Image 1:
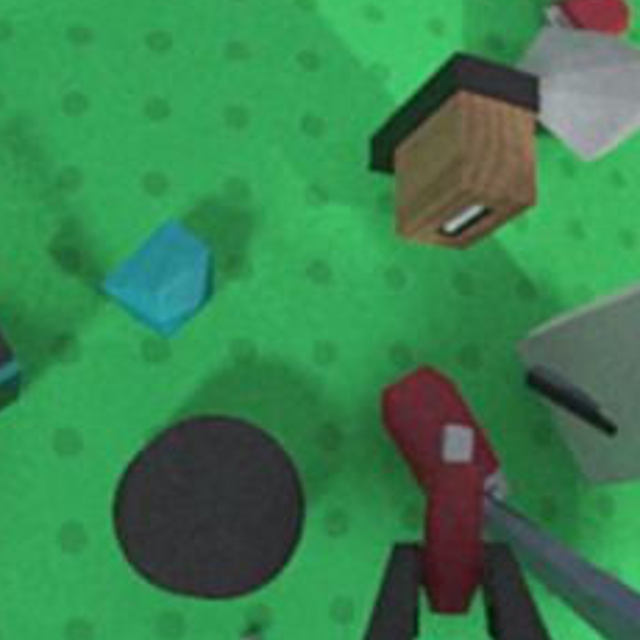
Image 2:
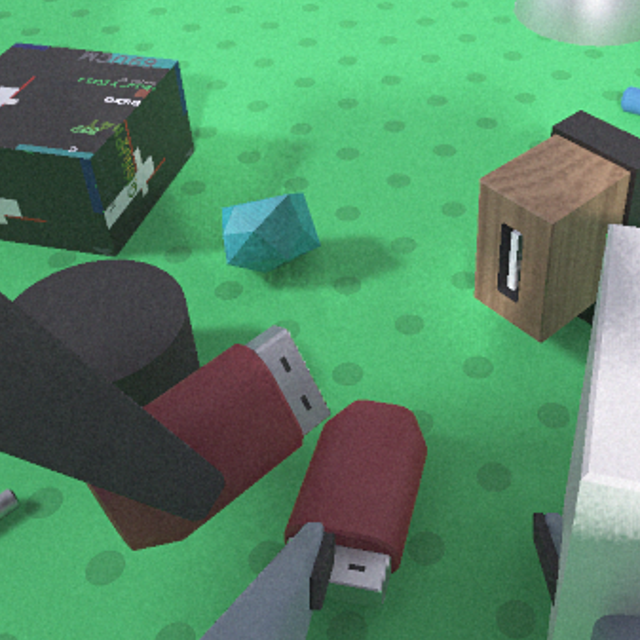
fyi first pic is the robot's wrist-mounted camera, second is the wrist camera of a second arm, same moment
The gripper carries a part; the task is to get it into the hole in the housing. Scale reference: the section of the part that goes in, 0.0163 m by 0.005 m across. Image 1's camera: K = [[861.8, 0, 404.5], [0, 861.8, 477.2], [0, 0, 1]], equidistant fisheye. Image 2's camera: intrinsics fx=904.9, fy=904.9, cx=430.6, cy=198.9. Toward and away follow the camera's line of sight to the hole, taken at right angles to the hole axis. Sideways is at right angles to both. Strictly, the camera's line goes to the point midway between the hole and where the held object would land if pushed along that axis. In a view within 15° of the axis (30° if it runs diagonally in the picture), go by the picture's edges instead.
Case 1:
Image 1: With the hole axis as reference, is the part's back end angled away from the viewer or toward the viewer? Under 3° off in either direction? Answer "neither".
Away
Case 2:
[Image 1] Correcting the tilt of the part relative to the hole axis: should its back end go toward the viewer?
Yes
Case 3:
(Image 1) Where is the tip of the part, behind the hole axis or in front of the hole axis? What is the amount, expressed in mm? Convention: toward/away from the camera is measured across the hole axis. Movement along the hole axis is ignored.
In front, 4 mm
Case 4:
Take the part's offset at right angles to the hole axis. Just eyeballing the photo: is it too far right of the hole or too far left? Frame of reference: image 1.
It's too far left.
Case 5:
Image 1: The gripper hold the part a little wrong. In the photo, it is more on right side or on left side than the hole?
Left side
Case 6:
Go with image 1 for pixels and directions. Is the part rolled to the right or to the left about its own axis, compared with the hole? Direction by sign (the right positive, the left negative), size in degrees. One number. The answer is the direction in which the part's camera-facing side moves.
-28.0
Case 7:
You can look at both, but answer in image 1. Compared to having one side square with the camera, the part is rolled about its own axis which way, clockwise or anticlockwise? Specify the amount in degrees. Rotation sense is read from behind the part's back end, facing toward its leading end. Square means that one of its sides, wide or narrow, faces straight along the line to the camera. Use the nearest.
Clockwise, 1.6°
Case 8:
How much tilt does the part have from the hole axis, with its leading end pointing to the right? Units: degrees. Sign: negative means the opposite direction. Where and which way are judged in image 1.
2.6
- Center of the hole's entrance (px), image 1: (463, 222)
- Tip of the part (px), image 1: (456, 431)
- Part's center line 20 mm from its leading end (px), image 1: (452, 538)
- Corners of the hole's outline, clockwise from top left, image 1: (432, 233), (473, 204), (496, 210), (454, 238)
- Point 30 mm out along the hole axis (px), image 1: (465, 363)
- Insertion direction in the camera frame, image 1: [0.00, -0.99, 0.12]
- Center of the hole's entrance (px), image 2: (509, 263)
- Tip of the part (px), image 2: (303, 369)
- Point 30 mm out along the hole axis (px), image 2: (386, 347)
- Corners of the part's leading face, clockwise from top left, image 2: (272, 323), (287, 328), (333, 415), (317, 408)
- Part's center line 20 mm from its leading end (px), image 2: (194, 450)
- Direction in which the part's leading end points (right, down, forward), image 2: [0.71, -0.49, 0.50]
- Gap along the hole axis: 44 mm
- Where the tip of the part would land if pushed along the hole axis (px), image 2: (496, 244)
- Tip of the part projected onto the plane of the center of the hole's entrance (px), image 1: (454, 214)
